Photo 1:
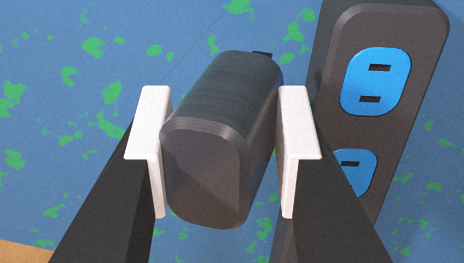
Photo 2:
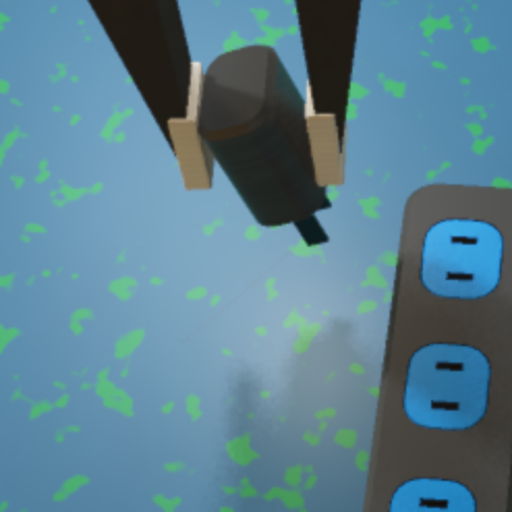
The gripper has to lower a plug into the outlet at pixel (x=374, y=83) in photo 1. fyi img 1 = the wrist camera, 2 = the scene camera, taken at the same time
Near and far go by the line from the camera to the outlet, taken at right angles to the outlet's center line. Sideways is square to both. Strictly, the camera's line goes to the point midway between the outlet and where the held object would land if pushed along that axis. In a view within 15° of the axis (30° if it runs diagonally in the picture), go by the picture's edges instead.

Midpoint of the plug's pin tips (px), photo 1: [262, 71]
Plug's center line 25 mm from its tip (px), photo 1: [240, 110]
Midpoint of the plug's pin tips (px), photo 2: [320, 226]
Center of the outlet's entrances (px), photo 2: [462, 258]
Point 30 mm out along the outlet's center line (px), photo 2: [462, 189]
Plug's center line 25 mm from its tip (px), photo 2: [284, 168]
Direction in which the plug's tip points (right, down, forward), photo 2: [0.38, 0.54, 0.75]
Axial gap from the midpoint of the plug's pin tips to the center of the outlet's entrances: 4.0 mm
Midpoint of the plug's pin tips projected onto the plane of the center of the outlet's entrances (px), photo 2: [321, 234]
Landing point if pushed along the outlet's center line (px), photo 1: [260, 65]
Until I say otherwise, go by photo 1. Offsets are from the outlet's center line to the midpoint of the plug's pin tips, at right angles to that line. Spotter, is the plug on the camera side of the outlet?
Yes
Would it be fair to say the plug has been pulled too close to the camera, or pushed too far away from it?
pulled
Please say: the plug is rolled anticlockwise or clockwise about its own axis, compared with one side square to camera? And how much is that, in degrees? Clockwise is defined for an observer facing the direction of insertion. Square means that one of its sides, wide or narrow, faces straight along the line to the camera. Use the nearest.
23.2° anticlockwise
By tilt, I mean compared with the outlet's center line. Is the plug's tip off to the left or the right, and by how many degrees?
The right, 16.8°
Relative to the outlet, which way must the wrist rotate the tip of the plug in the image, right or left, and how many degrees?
Left, 16.8 degrees
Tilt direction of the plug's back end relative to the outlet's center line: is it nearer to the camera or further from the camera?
Nearer
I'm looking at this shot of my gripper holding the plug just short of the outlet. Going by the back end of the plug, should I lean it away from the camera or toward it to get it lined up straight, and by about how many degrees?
Away from the camera, 10.9°
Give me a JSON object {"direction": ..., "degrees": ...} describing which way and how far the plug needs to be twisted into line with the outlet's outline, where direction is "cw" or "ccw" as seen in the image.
{"direction": "cw", "degrees": 4.8}
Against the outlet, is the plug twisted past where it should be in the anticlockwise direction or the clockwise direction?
anticlockwise
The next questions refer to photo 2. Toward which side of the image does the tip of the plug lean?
Right
